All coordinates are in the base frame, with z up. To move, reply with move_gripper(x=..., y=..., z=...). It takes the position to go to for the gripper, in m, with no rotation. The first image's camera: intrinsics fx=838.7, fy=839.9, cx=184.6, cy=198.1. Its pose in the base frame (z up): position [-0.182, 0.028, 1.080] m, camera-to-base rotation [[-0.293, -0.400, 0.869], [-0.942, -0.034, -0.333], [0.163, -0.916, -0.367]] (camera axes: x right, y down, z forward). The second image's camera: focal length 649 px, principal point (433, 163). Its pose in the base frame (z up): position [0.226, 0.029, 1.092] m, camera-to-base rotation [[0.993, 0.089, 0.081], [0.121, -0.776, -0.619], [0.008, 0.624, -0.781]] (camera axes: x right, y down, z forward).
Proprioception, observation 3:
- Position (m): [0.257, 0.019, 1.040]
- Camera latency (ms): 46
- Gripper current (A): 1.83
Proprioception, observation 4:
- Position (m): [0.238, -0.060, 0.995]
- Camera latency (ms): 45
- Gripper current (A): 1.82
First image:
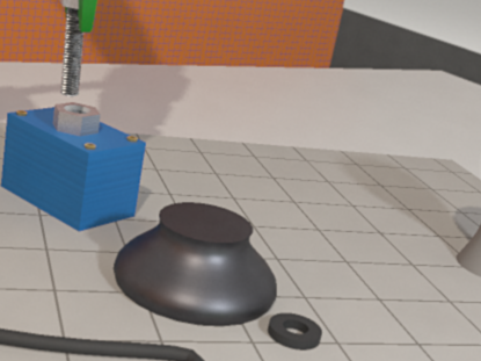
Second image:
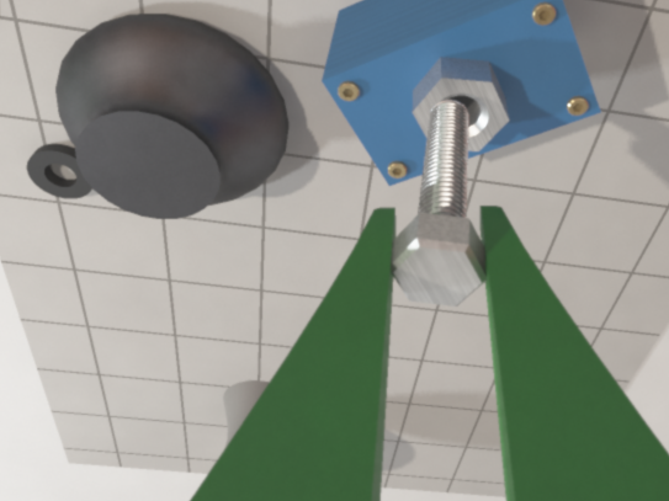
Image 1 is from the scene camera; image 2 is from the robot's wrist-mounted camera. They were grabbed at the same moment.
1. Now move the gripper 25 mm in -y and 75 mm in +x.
move_gripper(x=0.313, y=-0.085, z=0.995)
